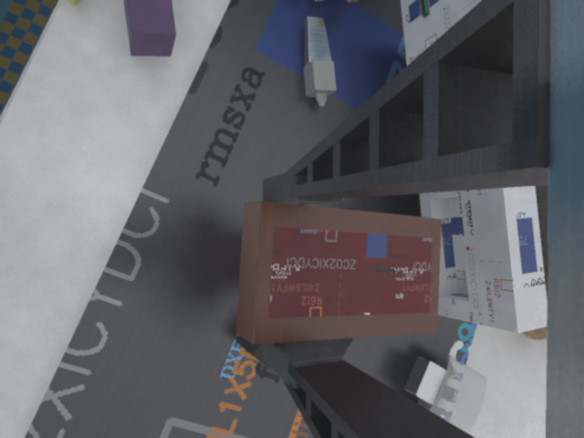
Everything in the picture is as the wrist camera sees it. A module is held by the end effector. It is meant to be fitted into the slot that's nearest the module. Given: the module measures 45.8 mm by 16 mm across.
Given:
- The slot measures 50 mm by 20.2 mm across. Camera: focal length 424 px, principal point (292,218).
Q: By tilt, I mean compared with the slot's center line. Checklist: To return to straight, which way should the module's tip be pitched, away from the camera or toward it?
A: The tip should be pitched 7° toward the camera.

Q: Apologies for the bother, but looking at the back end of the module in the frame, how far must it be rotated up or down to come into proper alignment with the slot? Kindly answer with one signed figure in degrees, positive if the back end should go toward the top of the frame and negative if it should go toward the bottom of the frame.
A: -7°

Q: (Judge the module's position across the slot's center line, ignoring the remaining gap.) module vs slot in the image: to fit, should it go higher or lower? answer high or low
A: high

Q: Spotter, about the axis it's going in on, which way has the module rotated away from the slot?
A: Clockwise

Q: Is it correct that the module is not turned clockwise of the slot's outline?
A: No

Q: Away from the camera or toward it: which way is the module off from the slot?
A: toward

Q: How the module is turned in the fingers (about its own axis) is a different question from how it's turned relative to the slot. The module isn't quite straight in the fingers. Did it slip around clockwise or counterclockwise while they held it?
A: It slipped around counterclockwise, 2 degrees.

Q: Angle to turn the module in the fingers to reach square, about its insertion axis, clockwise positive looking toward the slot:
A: +2°

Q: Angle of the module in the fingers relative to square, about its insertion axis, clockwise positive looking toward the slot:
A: -2°
